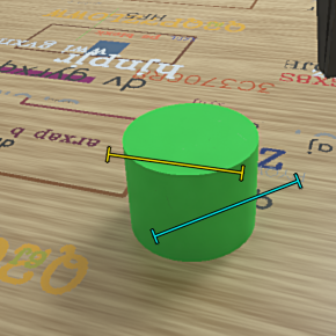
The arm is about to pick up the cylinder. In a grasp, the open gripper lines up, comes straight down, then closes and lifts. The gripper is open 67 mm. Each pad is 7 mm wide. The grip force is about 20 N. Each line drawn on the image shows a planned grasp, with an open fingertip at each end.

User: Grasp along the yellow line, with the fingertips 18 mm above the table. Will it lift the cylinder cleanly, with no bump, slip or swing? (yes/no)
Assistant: no
